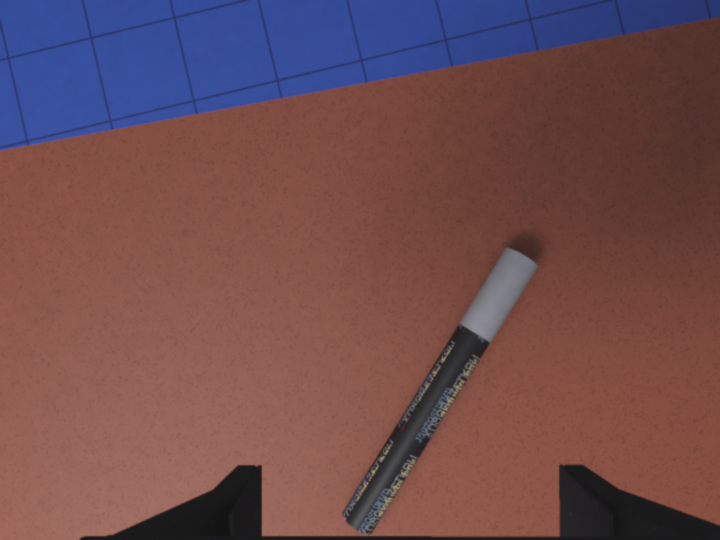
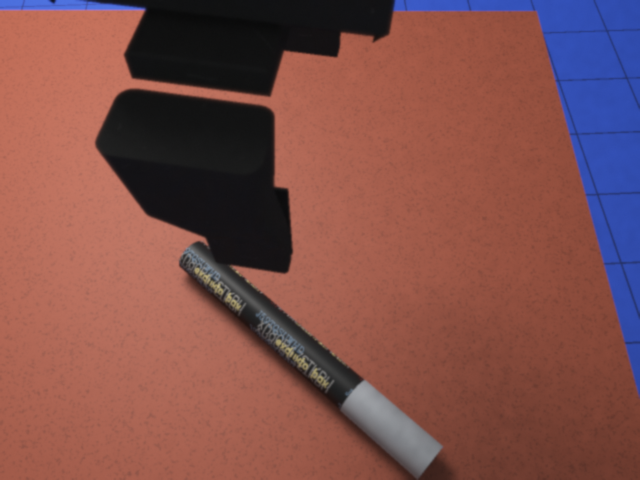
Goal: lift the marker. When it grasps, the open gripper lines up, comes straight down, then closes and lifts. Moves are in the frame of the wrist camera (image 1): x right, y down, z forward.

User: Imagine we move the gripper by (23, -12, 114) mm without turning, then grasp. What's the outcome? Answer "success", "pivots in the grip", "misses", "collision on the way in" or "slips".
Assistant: success

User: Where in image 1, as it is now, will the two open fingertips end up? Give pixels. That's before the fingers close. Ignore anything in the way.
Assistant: (357, 373) and (520, 373)

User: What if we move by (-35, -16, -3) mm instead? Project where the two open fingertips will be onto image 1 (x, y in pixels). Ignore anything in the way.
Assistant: (115, 445) and (417, 444)

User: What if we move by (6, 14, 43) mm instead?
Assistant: (303, 493) and (530, 492)

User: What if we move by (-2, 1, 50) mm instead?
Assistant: (281, 445) and (499, 444)

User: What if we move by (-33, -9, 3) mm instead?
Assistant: (135, 465) and (424, 465)

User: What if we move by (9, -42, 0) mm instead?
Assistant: (300, 338) and (597, 336)

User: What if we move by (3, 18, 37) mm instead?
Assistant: (292, 513) and (526, 513)

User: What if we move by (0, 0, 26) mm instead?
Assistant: (277, 468) and (527, 467)
